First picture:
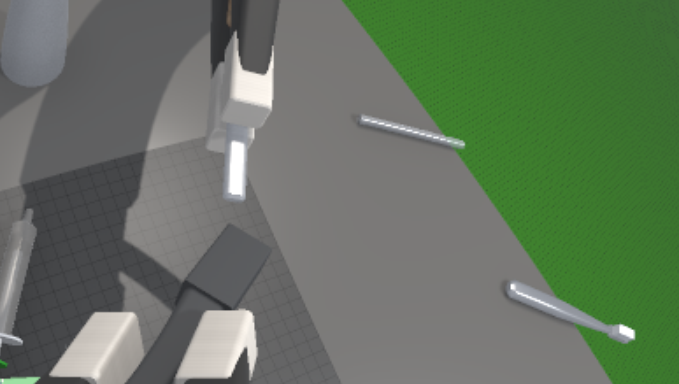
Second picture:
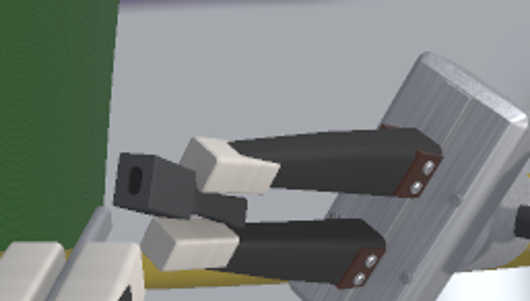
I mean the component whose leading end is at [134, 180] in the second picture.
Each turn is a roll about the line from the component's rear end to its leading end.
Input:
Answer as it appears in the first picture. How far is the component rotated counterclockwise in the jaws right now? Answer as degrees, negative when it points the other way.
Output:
-29
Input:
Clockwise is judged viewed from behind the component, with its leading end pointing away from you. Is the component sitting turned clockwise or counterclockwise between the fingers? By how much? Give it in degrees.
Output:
Clockwise, 29°
